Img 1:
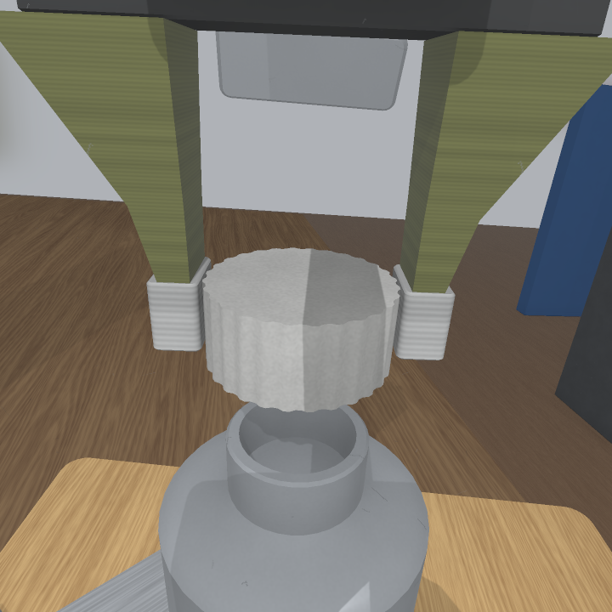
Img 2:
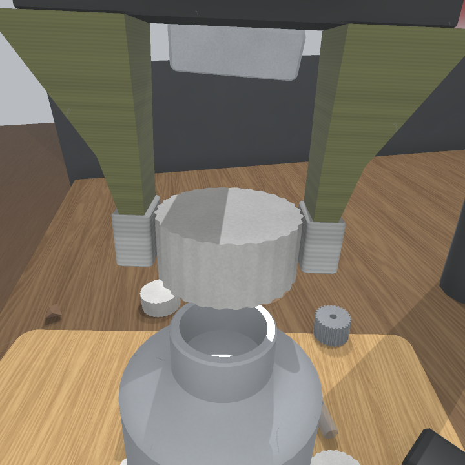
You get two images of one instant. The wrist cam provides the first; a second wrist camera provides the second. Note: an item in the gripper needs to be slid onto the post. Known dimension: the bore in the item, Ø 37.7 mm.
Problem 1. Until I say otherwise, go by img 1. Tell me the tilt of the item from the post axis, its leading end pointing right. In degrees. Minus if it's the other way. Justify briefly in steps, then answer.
Leading end at (298, 355)
10 mm back along its center line: (300, 317)
If it were straight, that would be at (300, 317)
The difference has a component of 0.3 px right
At about 4.44 px/mm, that's 0.3 / 4.44 = 0.1 mm
Its rear end leans asin(0.1 / 10) = 1° that way, so its leading end points left
Answer: -1
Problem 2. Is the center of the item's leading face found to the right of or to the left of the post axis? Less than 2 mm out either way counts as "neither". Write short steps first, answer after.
Leading end at (298, 355), post at (297, 430)
Gap along the axis ≈ 22.4 mm
Pushed straight on, it lands at (295, 430)
Its miss has a component of 2.1 px left
Scale that way ≈ 3.93 px/mm
Offset = 2.1 / 3.93 = 0.5 mm
Answer: neither
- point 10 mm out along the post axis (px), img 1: (299, 398)
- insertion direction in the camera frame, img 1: [-0.04, 0.90, 0.43]
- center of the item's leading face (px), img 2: (227, 267)
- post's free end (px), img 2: (223, 324)
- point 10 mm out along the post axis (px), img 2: (224, 300)
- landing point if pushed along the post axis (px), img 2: (225, 324)
